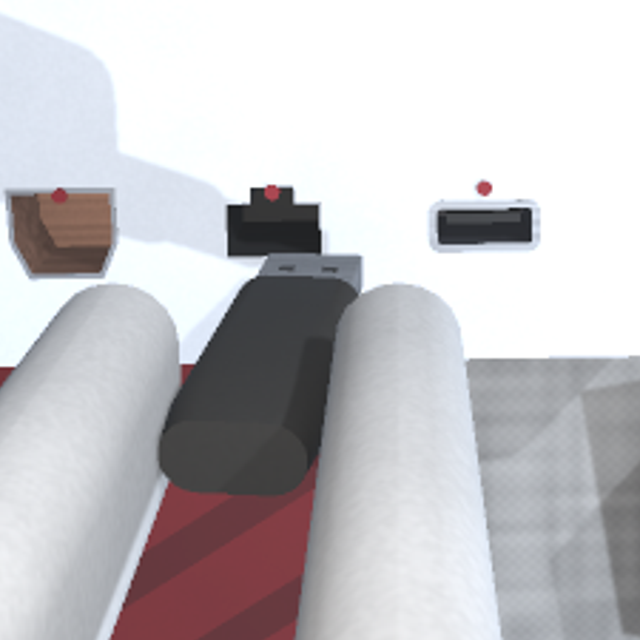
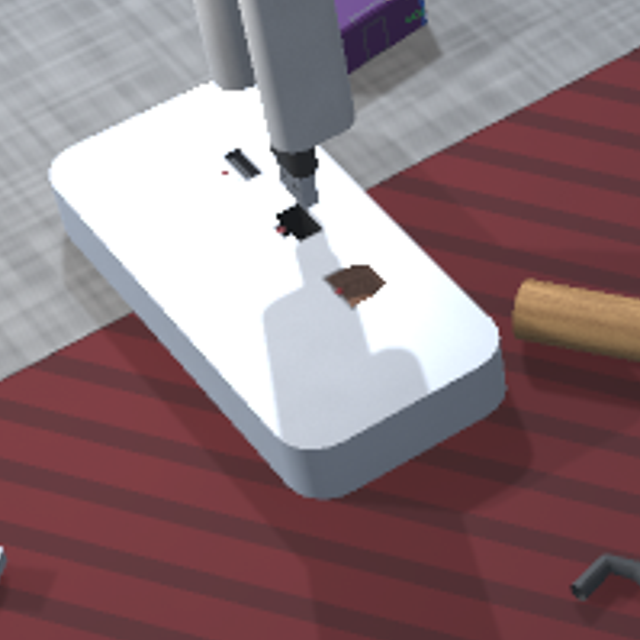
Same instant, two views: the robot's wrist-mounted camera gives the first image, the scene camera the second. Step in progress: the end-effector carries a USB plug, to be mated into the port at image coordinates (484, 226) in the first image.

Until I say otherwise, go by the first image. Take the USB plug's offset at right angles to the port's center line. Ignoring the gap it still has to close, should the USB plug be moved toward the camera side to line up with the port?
Yes
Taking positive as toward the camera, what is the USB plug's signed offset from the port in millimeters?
-4.6 mm
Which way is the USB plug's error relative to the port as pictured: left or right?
Left
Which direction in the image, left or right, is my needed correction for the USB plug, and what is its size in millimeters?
Right, 21.7 mm
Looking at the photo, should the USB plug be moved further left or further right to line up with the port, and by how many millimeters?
Further right, 21.7 mm
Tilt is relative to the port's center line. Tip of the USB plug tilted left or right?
Right
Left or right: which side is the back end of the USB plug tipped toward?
Left
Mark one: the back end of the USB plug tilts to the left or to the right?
left
